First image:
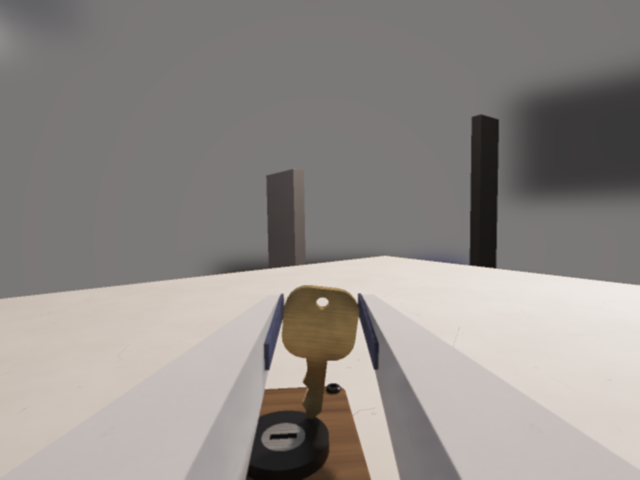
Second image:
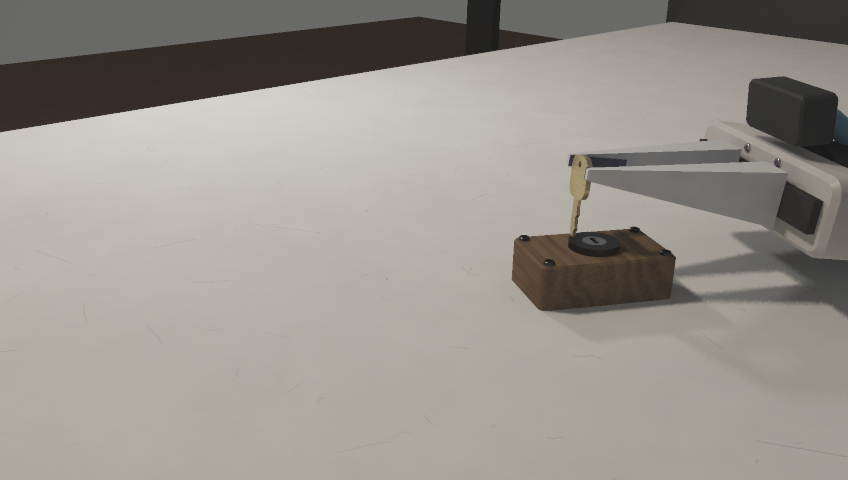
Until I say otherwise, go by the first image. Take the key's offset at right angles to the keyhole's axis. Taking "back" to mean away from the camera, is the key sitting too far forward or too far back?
too far back
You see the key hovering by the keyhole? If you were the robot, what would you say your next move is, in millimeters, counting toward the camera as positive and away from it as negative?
+9 mm
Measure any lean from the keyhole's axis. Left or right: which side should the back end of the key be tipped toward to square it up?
Left
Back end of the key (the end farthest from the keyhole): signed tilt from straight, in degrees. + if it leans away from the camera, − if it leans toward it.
-5.8°
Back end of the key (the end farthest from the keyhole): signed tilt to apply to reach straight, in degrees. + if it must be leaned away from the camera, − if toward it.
5.8°
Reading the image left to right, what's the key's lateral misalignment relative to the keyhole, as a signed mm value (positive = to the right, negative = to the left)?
+9 mm
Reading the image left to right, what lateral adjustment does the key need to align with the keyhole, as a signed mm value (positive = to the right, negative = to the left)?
-9 mm
